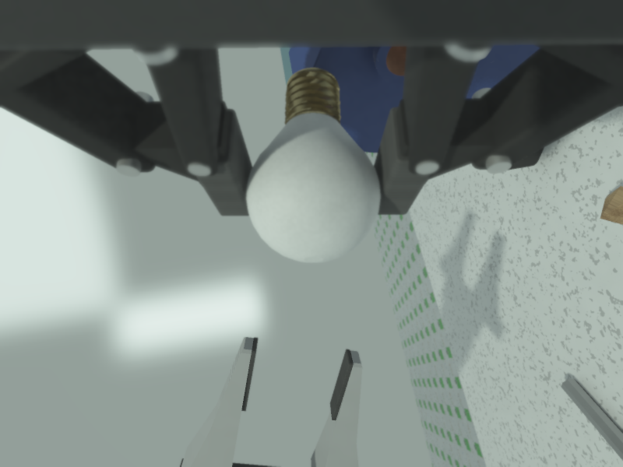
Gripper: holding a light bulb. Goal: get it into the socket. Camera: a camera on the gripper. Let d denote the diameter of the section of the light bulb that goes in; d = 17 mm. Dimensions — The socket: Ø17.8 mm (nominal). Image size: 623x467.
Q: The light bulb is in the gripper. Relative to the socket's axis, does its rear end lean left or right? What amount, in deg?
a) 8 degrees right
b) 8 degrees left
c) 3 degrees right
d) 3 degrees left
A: b
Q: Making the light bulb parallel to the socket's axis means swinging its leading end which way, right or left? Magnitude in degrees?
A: left, 8 degrees
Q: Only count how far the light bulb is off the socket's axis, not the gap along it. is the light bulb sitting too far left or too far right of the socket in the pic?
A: too far left
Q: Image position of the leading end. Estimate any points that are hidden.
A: [312, 87]
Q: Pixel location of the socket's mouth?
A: [415, 52]
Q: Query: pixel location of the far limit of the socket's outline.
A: [416, 73]
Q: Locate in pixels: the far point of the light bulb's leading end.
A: [320, 103]
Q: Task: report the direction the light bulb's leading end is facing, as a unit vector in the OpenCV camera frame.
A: [0.00, -0.93, 0.36]
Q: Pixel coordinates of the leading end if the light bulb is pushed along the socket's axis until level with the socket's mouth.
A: [311, 80]
